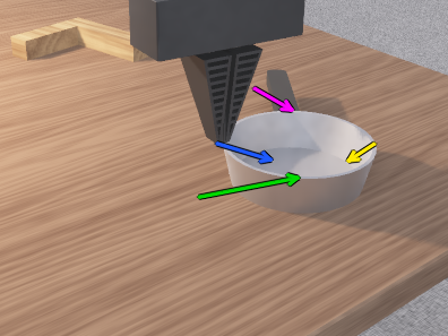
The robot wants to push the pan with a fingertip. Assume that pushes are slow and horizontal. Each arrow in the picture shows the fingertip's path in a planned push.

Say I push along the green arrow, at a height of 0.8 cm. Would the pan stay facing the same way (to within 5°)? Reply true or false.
false
